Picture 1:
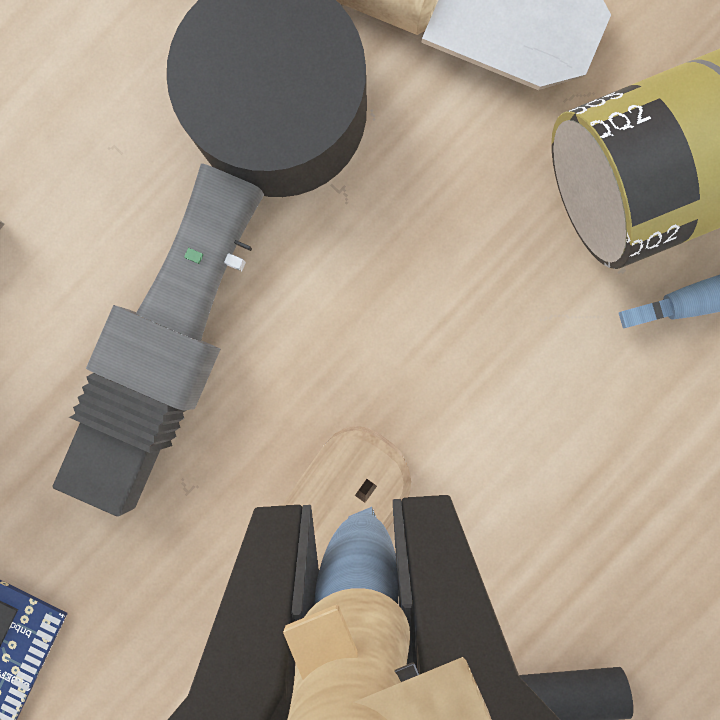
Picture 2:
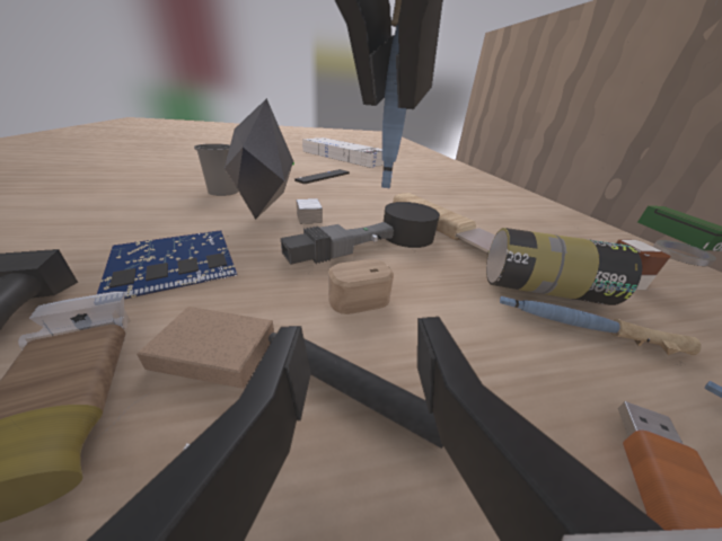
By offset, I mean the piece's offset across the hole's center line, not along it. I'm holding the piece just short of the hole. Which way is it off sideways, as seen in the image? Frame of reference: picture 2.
Right.

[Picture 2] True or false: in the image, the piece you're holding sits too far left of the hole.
False

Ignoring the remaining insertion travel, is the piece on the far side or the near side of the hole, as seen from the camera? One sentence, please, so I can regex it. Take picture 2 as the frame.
It is on the far side.

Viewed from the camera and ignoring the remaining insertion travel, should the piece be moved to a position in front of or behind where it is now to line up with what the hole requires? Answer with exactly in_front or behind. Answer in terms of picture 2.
in_front
